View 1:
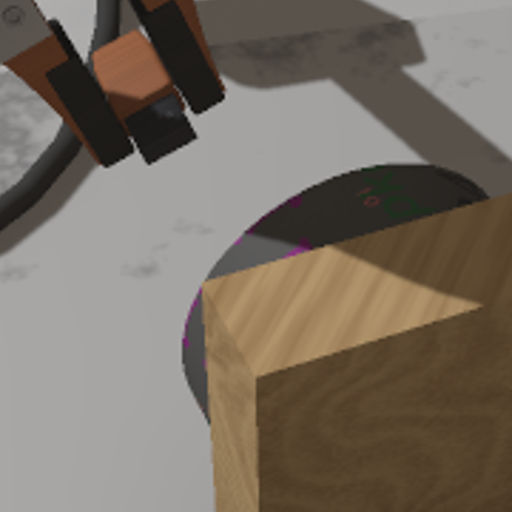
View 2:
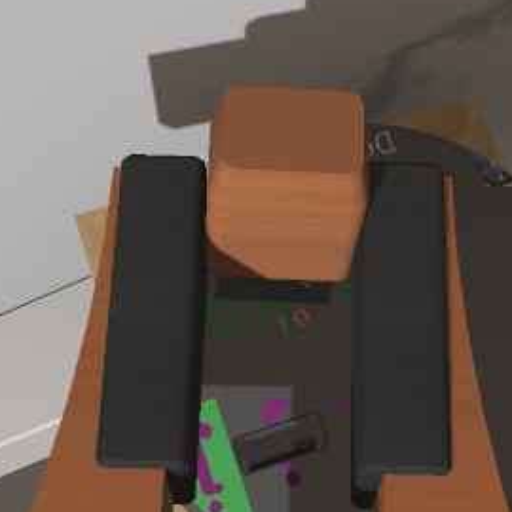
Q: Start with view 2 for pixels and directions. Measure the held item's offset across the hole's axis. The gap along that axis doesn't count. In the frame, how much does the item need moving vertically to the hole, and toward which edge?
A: 4 mm, toward the bottom edge
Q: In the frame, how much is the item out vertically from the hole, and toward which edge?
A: 4 mm, toward the top edge
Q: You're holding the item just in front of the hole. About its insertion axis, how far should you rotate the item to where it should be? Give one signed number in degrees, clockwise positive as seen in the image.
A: -20°
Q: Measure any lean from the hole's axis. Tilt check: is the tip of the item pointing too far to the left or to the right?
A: left
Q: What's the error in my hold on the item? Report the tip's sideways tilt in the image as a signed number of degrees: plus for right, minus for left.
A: -2°
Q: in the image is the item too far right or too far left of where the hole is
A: too far left
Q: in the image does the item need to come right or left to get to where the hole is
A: right
